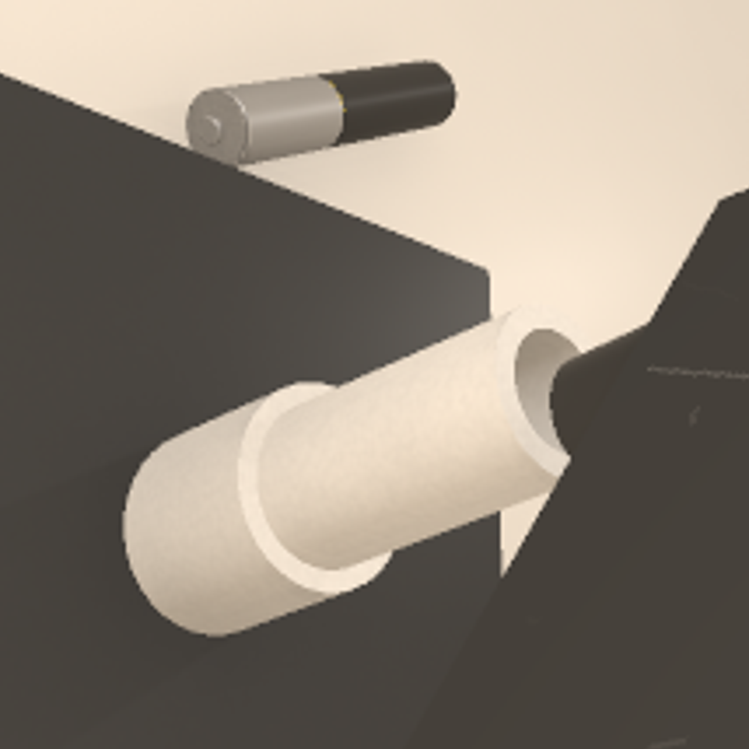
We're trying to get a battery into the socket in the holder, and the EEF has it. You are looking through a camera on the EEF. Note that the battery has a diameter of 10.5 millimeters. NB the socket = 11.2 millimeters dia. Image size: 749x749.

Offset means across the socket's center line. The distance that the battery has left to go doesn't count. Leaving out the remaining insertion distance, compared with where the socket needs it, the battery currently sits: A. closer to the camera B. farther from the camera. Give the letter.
A
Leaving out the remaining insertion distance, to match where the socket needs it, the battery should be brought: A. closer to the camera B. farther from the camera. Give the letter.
B
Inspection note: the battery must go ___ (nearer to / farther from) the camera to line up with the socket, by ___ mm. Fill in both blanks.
Farther from, 3 mm
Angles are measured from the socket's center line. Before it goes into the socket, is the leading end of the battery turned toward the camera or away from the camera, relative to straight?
away
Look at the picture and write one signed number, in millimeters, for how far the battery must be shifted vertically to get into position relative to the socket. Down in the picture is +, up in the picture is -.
-3 mm
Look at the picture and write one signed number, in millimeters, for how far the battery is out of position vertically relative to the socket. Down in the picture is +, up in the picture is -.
+3 mm
